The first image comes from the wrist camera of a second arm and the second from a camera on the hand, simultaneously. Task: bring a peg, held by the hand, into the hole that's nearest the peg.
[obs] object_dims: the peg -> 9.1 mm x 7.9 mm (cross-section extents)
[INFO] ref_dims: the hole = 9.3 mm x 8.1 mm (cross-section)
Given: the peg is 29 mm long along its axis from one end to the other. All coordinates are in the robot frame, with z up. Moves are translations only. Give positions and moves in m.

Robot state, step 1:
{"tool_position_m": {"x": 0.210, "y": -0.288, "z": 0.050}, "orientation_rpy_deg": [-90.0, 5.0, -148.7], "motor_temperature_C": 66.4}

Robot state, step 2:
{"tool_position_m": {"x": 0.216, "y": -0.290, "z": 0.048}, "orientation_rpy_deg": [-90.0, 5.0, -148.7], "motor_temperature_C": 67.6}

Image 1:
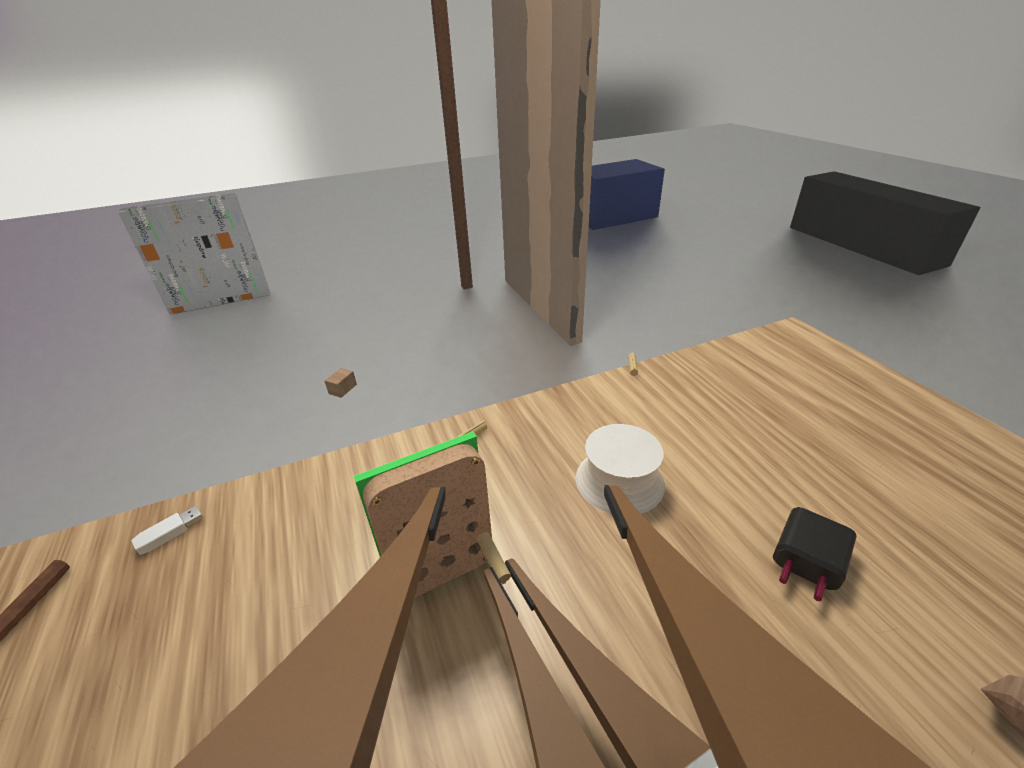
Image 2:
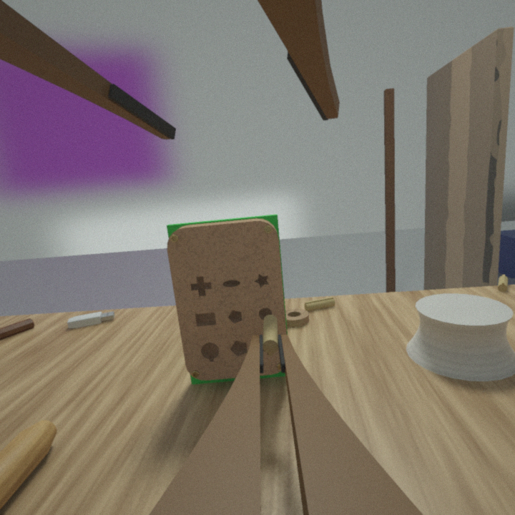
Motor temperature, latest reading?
67.6 C
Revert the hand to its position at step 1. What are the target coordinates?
{"x": 0.210, "y": -0.288, "z": 0.050}
